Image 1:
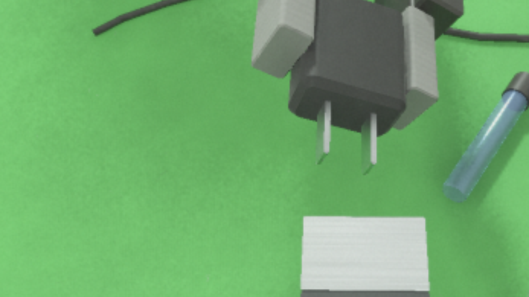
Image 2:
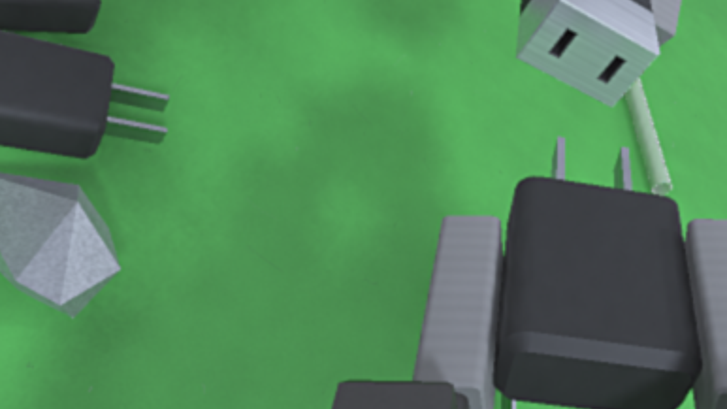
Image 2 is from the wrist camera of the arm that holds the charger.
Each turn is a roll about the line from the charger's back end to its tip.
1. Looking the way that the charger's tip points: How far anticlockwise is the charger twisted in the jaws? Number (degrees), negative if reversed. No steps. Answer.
-11
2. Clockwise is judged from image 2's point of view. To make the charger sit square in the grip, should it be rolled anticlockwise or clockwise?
Anticlockwise
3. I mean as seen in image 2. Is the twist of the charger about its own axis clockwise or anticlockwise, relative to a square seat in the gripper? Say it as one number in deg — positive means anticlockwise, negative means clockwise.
-11
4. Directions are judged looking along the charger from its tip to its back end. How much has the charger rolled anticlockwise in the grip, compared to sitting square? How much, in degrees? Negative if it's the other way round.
11
